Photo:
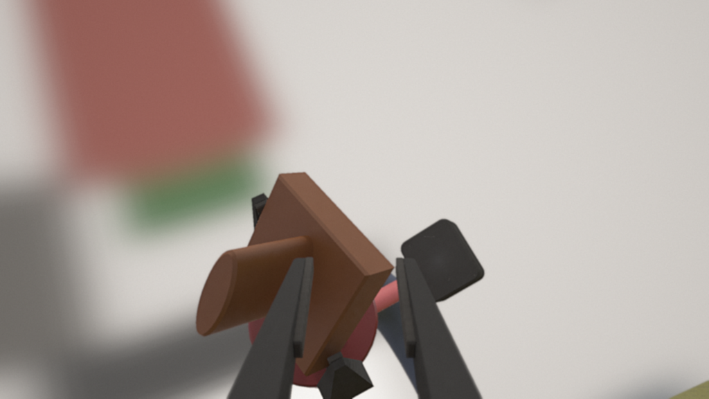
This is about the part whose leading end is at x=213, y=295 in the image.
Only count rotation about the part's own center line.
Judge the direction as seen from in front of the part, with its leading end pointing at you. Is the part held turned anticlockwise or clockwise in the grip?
anticlockwise
